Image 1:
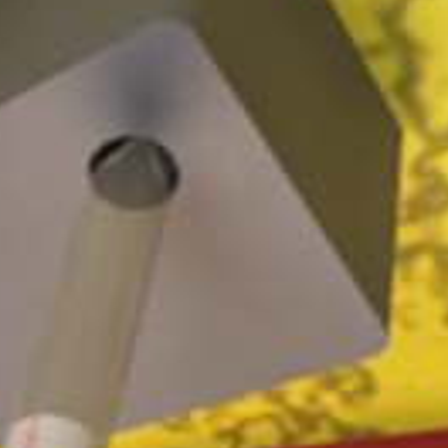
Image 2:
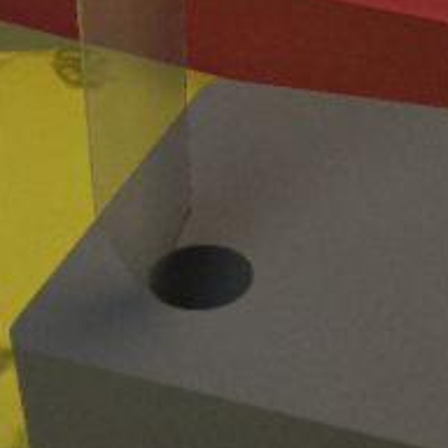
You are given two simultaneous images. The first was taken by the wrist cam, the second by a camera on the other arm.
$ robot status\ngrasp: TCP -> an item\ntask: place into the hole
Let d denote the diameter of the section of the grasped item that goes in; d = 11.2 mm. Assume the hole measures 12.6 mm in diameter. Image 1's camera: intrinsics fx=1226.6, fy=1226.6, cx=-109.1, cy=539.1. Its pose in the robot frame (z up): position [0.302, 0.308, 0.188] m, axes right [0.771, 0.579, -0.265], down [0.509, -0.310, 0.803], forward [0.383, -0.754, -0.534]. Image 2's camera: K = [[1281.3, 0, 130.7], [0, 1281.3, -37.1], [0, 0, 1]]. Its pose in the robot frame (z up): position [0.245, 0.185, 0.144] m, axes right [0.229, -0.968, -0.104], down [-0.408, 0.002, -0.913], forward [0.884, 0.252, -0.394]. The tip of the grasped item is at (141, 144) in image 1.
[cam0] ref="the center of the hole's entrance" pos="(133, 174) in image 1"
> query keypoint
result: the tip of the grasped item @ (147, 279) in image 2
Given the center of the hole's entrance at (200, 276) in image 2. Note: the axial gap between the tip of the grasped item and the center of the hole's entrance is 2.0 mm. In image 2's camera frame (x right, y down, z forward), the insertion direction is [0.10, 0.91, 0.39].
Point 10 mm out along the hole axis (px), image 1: (121, 222)
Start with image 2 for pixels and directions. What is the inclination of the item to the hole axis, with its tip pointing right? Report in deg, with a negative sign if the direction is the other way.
-3
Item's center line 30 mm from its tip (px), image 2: (133, 51)
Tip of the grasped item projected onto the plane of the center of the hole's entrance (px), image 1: (143, 134)
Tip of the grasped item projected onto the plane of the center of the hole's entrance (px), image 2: (148, 293)
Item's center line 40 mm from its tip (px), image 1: (77, 371)
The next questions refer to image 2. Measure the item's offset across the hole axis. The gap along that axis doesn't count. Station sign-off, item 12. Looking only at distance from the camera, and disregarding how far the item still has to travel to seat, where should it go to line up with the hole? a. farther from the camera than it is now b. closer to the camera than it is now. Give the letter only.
a
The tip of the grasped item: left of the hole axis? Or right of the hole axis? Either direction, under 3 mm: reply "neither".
Left
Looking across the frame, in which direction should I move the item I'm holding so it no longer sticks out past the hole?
To the right.
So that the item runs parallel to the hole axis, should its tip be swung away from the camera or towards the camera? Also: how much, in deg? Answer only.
0°
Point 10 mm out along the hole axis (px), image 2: (193, 206)
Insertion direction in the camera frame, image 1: [0.27, -0.80, 0.53]
